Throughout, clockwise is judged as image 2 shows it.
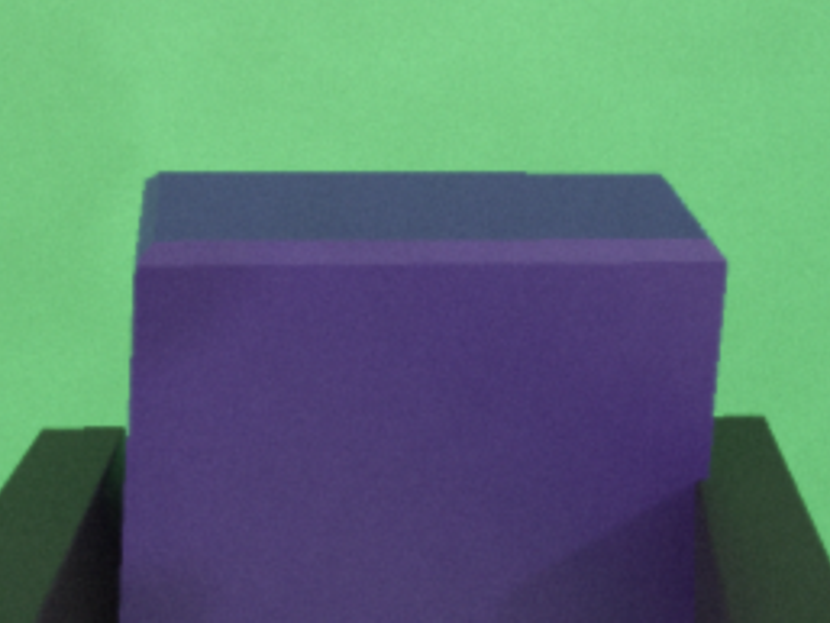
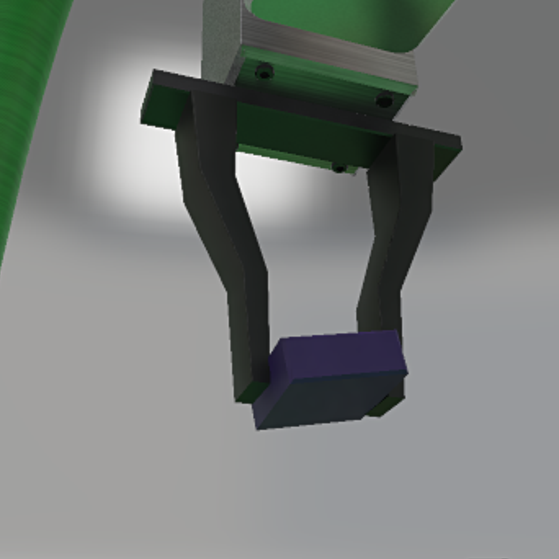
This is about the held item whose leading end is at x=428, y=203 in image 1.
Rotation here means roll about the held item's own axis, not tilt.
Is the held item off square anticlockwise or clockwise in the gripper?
anticlockwise
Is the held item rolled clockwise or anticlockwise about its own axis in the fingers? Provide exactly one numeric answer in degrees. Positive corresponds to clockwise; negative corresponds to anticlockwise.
-10
